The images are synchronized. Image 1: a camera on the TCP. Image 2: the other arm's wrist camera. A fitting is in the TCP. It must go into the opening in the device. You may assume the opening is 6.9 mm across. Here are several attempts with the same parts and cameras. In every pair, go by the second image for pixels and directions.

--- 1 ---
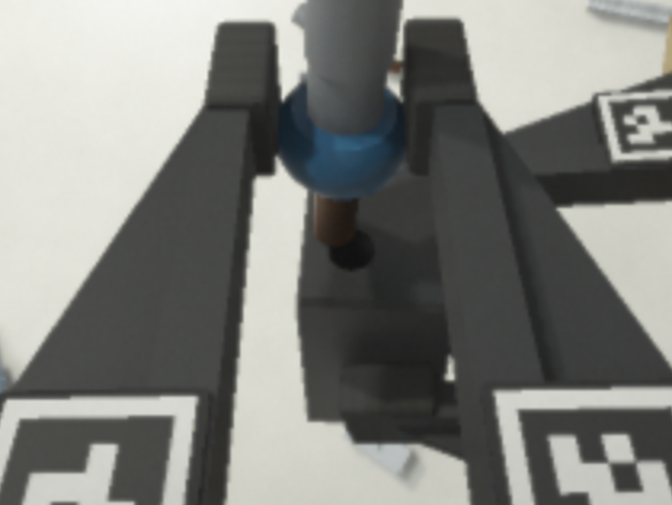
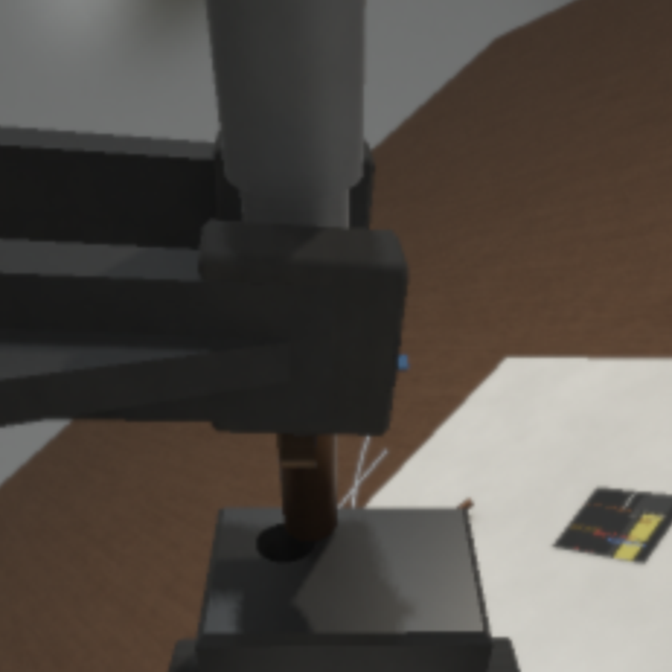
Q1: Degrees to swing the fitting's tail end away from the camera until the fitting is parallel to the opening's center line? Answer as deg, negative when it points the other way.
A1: 4

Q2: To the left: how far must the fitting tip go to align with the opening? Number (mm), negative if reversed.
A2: 3.1

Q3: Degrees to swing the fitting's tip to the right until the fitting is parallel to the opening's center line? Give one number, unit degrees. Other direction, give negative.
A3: 0
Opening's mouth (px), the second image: [285, 542]
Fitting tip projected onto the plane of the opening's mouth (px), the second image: [310, 527]
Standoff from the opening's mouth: 0.6 mm

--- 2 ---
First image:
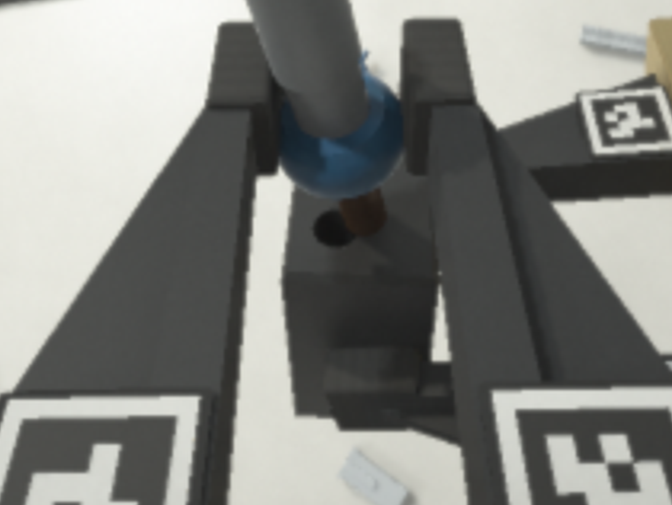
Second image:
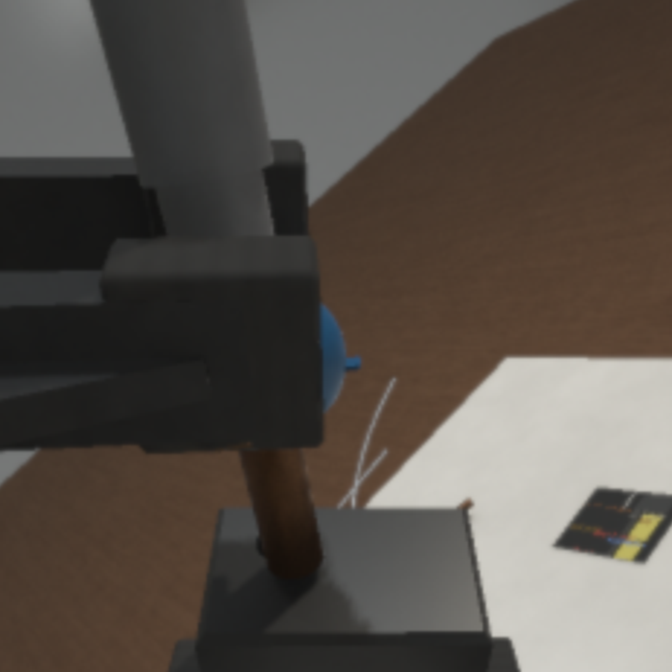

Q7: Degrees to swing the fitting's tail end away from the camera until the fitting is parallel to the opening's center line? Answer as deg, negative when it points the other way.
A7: -10

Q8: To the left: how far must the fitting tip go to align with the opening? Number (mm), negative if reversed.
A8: 1.0

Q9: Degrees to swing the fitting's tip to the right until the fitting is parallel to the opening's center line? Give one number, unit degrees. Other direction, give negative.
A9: -7
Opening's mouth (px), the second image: [285, 542]
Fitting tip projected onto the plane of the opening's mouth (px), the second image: [296, 568]
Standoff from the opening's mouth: 0.8 mm

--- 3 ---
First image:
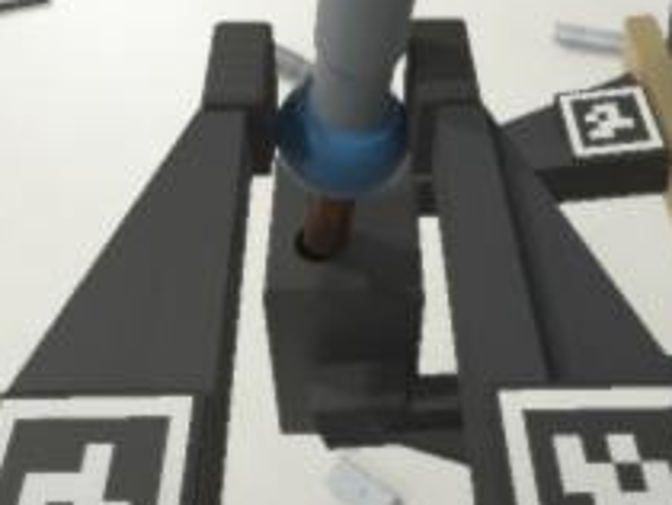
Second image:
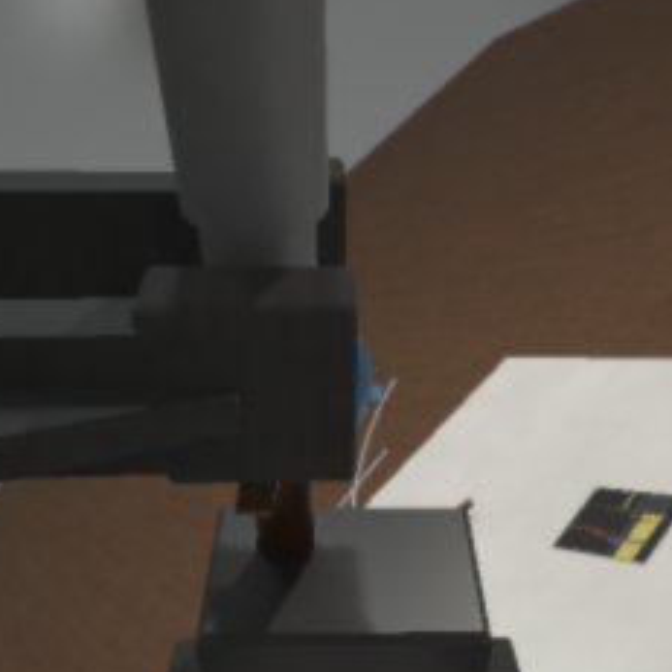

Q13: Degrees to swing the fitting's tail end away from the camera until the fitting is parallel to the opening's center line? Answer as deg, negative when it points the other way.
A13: 7

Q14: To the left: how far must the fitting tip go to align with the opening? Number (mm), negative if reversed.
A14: 0.2

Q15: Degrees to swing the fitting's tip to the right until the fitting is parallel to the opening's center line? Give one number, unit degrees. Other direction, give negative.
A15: 0
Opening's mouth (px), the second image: [285, 542]
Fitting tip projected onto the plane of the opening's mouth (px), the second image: [287, 549]
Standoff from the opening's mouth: 0.5 mm

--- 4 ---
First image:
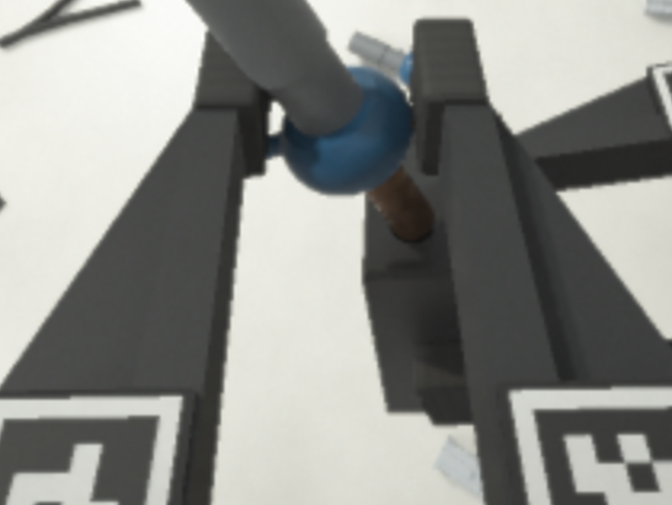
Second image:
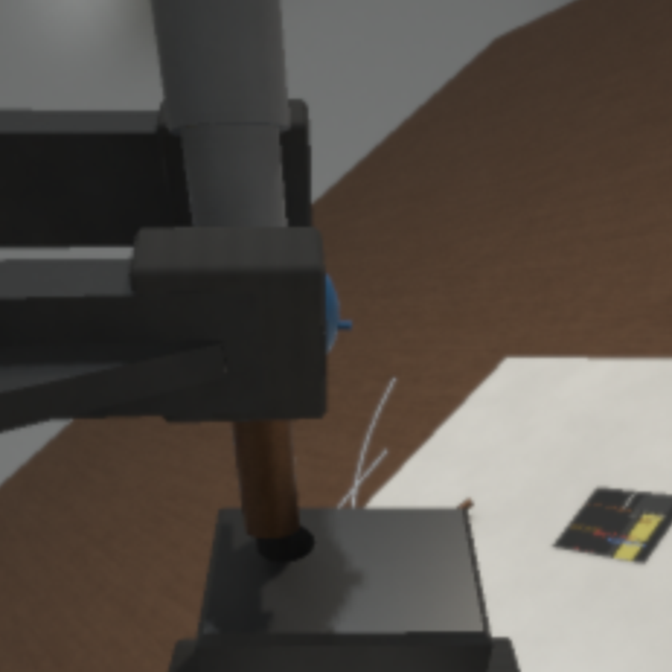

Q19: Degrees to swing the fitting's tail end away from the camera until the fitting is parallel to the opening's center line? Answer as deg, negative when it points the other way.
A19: -20

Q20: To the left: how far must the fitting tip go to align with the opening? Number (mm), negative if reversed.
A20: -1.3

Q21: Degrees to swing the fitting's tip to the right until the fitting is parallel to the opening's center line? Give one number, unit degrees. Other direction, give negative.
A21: -1
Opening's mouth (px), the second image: [285, 542]
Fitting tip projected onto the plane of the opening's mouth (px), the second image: [274, 545]
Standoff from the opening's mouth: 2.4 mm

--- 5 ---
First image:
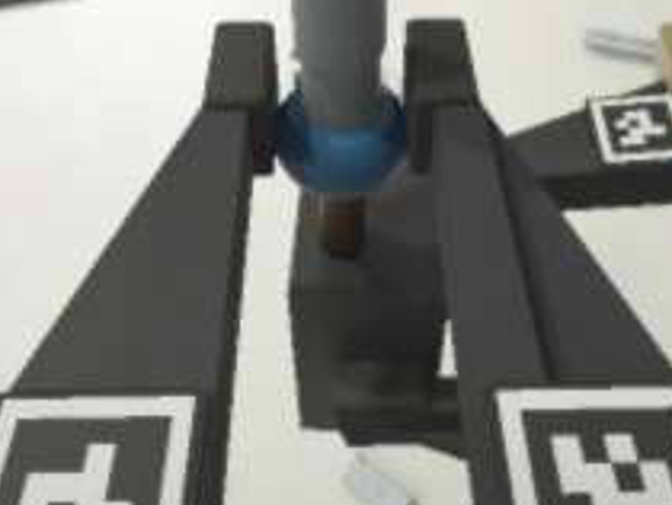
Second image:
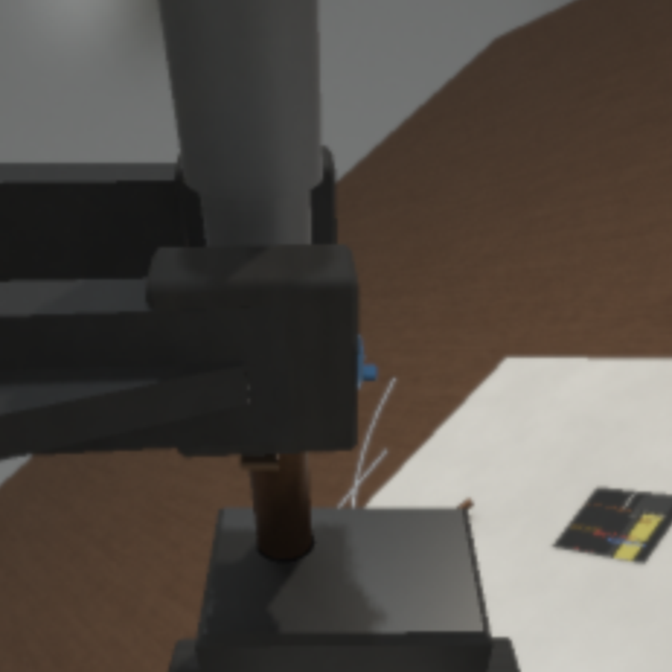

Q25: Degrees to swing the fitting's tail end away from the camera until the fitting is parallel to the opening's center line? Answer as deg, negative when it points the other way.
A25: 0

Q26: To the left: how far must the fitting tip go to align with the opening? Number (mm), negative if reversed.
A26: 0.0

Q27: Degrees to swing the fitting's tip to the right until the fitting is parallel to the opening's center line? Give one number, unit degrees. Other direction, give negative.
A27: 0
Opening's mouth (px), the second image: [285, 542]
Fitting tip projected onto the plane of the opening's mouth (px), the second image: [285, 542]
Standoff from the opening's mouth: 0.1 mm
